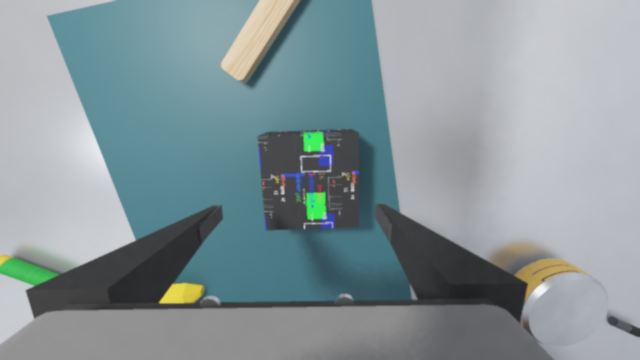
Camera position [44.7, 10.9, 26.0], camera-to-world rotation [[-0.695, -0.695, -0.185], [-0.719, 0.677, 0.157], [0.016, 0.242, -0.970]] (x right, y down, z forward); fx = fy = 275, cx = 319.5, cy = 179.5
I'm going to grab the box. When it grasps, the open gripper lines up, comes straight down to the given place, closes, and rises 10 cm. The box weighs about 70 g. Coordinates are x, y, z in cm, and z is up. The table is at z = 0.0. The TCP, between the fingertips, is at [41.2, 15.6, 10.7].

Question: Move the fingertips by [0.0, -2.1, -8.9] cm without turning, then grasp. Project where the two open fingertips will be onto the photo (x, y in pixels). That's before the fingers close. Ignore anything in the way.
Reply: [270, 160] and [371, 159]

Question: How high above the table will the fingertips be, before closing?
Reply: 1.8 cm

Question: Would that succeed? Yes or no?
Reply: No

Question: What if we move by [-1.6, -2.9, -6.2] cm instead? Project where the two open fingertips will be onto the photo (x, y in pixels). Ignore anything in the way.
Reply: [286, 173] and [398, 172]

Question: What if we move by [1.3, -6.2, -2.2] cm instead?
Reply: [284, 119] and [427, 118]

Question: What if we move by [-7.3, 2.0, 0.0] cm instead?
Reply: [287, 307] and [425, 305]

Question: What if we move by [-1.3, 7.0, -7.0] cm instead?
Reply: [207, 245] and [308, 244]

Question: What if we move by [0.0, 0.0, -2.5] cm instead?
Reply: [234, 198] and [367, 197]

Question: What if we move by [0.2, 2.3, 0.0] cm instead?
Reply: [195, 234] and [345, 233]

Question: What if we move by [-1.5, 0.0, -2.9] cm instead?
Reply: [252, 211] and [380, 209]
